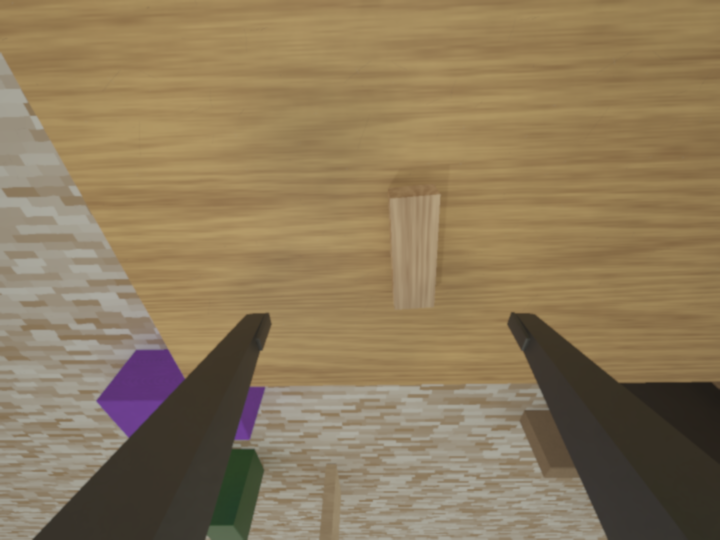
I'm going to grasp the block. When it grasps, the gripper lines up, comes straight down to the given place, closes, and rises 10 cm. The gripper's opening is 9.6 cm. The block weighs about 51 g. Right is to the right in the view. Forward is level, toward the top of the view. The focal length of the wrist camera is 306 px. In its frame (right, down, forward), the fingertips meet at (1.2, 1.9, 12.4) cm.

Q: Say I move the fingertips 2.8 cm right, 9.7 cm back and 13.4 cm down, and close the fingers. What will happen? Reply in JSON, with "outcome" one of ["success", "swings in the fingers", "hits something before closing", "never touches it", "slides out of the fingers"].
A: {"outcome": "success"}

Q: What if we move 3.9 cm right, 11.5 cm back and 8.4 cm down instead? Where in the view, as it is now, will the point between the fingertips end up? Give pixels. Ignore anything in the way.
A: (420, 349)

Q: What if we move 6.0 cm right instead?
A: (538, 318)
